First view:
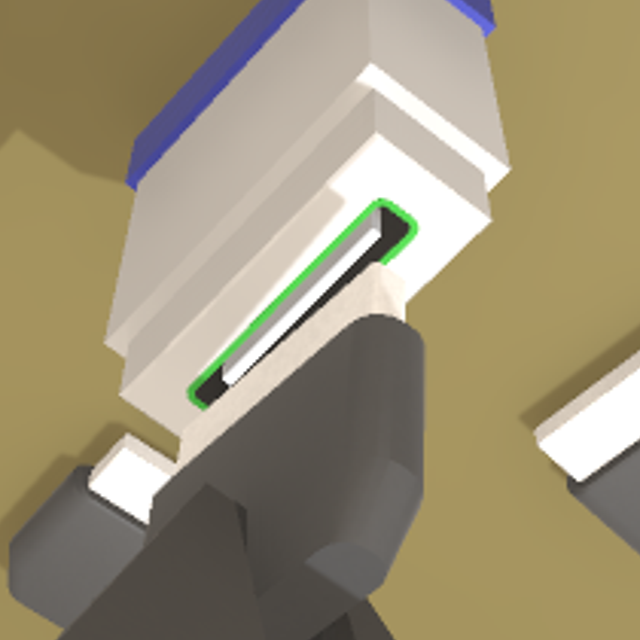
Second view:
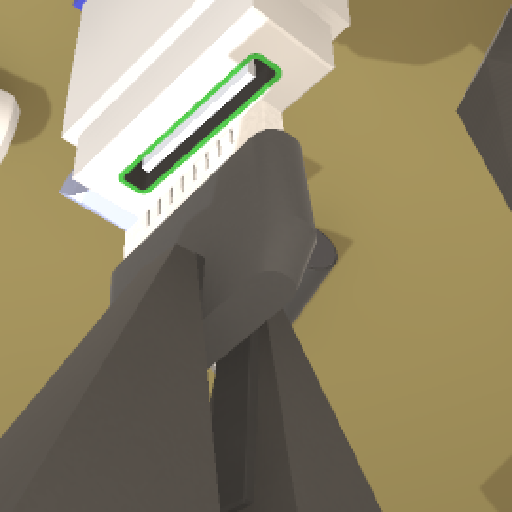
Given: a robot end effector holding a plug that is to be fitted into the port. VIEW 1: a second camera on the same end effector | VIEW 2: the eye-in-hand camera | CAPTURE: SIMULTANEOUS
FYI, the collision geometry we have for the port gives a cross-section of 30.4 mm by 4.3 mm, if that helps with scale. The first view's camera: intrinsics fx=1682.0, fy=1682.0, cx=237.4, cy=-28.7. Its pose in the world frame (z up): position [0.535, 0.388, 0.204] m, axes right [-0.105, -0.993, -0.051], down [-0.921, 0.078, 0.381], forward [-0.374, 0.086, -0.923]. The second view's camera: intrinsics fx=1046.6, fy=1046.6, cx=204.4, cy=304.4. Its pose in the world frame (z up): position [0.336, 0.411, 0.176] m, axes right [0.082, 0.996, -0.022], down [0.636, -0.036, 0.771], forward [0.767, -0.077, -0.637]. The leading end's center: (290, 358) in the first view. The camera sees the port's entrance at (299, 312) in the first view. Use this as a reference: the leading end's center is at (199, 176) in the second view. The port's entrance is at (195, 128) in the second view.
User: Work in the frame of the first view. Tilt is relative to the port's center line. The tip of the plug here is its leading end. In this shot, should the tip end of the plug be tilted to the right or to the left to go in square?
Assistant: It should be tilted to the left.
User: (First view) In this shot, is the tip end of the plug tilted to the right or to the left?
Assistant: It's tilted to the right.
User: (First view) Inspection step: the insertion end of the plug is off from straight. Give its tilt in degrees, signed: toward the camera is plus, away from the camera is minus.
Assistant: 7°
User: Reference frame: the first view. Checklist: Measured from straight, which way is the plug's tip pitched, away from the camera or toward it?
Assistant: The tip is pitched 7° toward the camera.
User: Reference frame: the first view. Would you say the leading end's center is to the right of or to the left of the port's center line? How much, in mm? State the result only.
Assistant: 1 mm left
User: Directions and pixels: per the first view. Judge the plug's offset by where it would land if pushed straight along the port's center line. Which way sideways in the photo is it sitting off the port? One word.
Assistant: left
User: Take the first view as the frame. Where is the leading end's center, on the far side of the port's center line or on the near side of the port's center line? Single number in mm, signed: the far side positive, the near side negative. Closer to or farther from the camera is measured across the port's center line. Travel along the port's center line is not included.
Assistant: -1
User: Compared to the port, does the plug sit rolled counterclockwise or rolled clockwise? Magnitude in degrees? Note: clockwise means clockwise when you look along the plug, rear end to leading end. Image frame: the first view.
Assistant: 0 deg
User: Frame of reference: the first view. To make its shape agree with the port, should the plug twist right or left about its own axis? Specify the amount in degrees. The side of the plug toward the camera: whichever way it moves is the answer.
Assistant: 0 deg
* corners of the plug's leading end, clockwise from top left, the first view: (180, 430), (376, 257), (409, 281), (211, 451)
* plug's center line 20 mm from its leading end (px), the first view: (273, 516)
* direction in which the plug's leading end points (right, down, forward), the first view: [0.10, -0.48, 0.87]
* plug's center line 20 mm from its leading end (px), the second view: (204, 270)
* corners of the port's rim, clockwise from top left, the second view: (121, 178), (255, 56), (278, 73), (143, 191)
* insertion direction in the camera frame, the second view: [0.02, -0.77, 0.64]
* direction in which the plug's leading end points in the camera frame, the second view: [-0.03, -0.69, 0.72]
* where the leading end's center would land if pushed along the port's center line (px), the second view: (201, 132)
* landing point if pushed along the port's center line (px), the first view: (292, 305)
